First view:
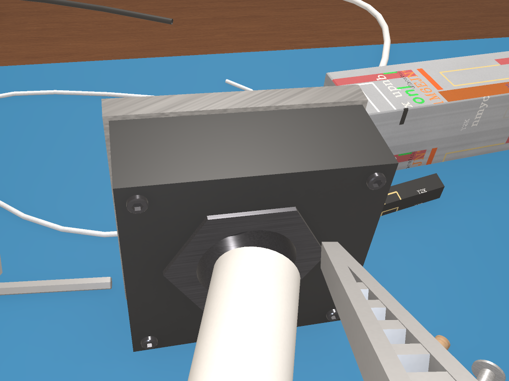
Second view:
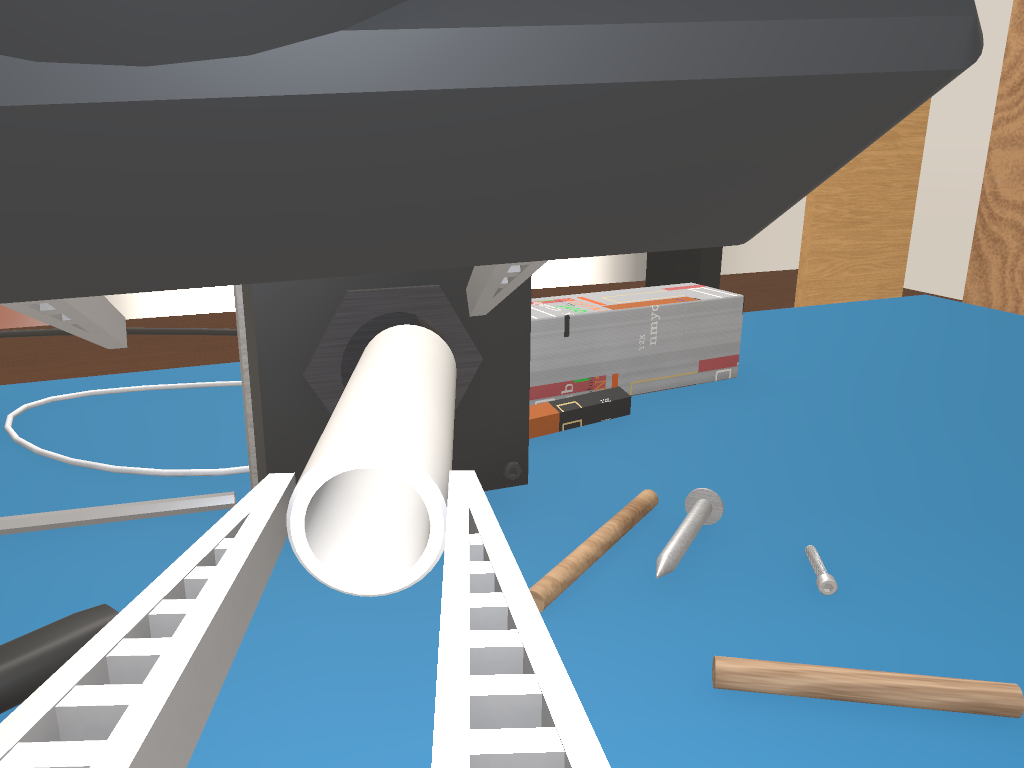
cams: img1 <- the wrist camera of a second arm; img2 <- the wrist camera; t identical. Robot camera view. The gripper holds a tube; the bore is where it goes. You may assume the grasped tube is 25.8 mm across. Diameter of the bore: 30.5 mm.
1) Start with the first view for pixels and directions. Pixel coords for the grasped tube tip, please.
(256, 276)
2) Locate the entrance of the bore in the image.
(247, 264)
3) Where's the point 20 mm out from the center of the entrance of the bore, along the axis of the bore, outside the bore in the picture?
(262, 321)
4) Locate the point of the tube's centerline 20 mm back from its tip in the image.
(247, 334)
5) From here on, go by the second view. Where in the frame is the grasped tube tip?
(408, 371)
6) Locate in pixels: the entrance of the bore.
(397, 367)
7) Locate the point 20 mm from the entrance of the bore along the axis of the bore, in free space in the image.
(418, 387)
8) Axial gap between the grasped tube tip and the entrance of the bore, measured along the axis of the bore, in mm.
4.5 mm
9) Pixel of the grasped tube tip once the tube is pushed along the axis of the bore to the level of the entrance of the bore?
(403, 367)
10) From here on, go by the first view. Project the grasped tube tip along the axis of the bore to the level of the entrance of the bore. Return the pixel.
(253, 264)
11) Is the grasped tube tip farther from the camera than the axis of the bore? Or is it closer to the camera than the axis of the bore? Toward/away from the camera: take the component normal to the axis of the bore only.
Farther
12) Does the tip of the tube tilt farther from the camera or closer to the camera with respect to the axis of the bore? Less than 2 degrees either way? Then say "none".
Farther
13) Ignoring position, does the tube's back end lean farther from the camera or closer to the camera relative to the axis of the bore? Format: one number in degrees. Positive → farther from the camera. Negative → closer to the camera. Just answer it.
-6
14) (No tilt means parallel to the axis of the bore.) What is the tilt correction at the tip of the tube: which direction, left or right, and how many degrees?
Left, 19°
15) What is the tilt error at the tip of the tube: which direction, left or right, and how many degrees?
Right, 19°
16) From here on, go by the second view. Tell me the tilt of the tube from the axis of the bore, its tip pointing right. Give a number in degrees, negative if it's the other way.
20
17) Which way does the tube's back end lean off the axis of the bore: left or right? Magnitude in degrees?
20 degrees left
